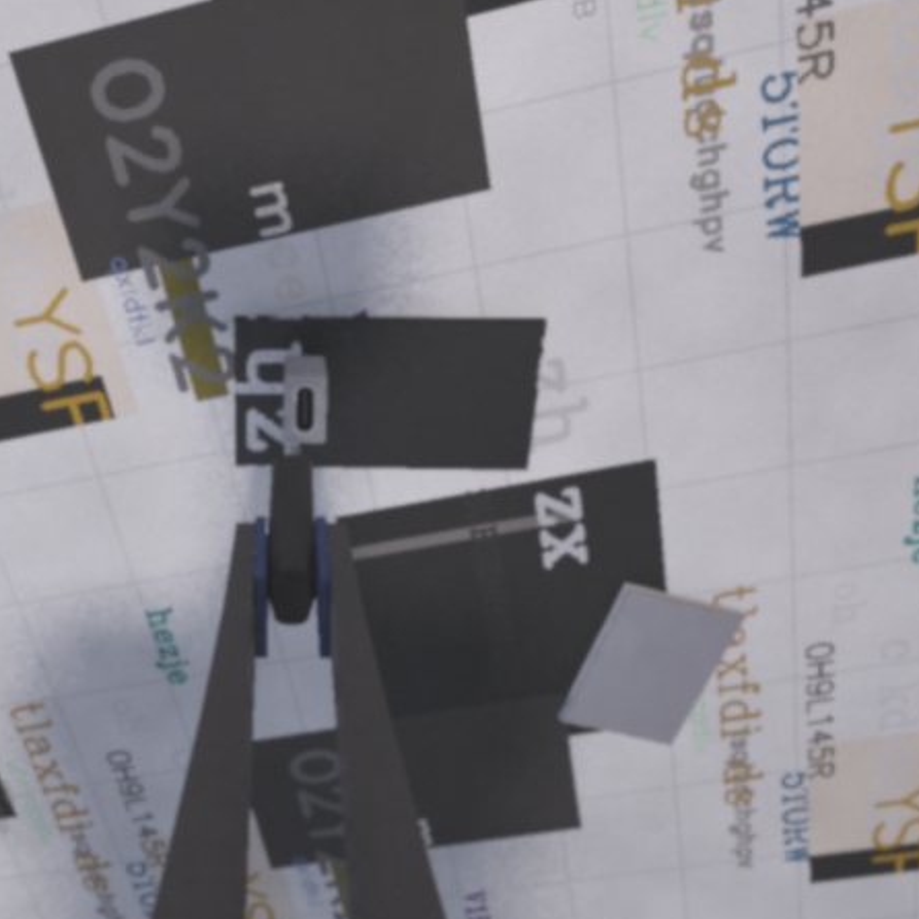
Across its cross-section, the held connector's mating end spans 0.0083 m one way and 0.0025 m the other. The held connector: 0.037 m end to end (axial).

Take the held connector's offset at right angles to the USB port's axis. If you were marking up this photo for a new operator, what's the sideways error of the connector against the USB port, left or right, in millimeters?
Left, 2.6 mm
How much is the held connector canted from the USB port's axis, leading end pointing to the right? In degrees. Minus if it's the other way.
1
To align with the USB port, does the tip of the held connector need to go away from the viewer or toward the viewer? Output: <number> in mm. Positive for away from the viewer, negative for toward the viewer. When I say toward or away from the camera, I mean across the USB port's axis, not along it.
-5.8
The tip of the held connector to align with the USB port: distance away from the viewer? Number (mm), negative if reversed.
-5.8
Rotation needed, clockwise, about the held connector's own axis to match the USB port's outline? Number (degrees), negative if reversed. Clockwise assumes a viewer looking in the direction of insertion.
2
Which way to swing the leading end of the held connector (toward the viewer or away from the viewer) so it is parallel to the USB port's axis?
toward
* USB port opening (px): x=305, y=409
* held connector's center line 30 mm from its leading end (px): x=291, y=565
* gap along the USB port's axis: 9.7 mm
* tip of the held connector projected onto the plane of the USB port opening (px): x=292, y=438
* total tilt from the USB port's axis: 2 degrees
